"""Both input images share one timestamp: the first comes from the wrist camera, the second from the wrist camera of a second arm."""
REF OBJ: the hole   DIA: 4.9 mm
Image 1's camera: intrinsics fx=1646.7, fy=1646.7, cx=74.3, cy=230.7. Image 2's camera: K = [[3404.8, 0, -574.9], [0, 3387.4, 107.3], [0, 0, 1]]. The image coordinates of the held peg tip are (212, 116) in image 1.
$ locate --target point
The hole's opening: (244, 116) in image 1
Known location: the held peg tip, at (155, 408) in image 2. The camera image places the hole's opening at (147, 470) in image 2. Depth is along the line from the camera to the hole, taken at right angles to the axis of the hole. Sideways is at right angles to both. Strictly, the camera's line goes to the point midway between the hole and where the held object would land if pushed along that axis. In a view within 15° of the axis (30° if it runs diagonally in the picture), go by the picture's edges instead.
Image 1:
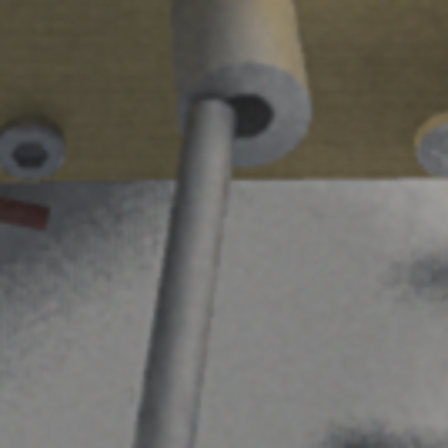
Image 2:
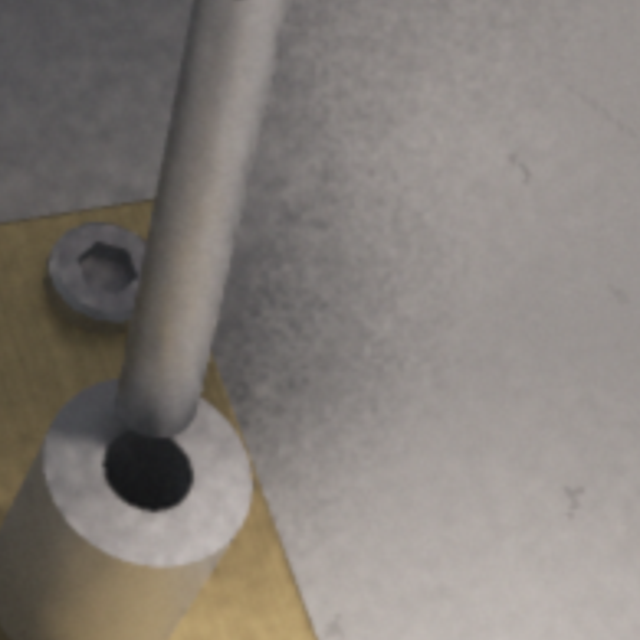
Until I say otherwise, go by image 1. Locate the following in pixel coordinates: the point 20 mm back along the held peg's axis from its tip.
(186, 292)
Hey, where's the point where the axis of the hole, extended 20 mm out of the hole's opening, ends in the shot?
(265, 277)
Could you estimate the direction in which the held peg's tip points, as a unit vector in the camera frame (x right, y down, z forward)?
[0.16, -0.71, 0.68]
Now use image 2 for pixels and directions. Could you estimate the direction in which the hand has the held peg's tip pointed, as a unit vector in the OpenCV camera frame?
[0.05, 0.64, 0.77]
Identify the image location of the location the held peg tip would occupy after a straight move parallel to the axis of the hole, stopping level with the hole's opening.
(149, 419)
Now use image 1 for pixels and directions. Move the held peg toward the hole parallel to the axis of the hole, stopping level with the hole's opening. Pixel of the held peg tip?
(211, 106)
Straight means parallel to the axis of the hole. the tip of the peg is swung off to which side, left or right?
right
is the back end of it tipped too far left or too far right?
left
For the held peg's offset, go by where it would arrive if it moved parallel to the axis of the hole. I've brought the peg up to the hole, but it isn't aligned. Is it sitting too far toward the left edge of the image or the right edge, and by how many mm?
The left edge, 2.7 mm
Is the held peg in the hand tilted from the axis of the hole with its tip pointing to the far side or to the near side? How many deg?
3.1° to the near side
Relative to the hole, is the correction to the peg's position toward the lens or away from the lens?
Away from the lens
